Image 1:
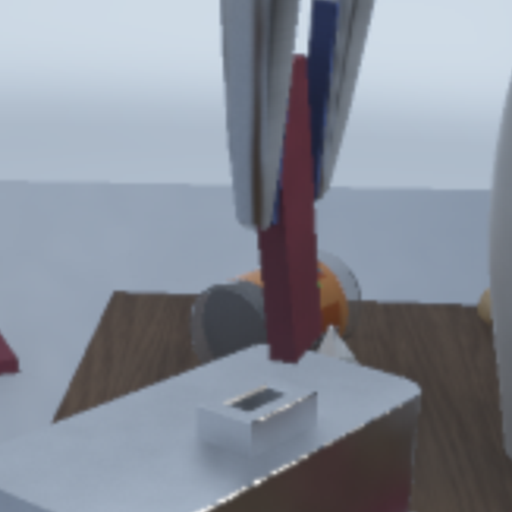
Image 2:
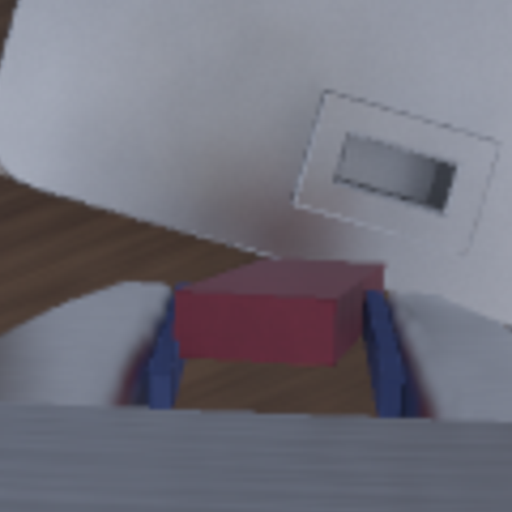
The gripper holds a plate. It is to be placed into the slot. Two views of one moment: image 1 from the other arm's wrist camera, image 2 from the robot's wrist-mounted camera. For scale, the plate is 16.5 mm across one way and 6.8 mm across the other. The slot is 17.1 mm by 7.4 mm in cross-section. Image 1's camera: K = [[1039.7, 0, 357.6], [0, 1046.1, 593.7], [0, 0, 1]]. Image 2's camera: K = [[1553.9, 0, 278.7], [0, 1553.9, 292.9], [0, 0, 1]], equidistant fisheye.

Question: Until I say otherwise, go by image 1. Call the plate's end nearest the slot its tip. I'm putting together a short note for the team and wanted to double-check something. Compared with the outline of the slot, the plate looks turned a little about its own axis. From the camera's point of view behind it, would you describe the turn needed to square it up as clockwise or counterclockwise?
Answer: Clockwise
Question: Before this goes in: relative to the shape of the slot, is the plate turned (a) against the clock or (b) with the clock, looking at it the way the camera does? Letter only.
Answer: a
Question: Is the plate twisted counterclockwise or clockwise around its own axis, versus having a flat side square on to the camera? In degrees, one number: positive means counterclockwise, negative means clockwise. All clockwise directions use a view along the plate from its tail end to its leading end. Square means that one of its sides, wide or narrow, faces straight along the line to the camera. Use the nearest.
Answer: -25
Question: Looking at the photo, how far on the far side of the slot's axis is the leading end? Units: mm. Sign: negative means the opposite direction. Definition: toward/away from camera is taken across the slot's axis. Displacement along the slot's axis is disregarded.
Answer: -16.5
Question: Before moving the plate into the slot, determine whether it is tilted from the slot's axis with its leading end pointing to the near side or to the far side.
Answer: far side
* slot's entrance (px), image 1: [258, 397]
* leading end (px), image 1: [296, 346]
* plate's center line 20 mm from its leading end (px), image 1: [290, 265]
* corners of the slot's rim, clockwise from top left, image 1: [225, 403], [267, 385], [289, 392], [248, 410]
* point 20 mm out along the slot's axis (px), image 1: [258, 321]
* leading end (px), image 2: [325, 284]
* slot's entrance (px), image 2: [398, 173]
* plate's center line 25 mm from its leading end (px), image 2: [301, 299]
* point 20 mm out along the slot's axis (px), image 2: [412, 179]
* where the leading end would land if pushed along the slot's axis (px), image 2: [319, 270]
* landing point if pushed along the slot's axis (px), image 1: [294, 424]
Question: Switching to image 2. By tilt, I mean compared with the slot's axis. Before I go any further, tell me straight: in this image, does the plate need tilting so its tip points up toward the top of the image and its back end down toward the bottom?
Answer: Yes
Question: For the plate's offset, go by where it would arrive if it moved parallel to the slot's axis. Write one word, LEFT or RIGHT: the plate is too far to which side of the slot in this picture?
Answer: LEFT
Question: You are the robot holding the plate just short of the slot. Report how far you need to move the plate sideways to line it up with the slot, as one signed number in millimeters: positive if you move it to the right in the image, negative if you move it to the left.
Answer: +12.0 mm
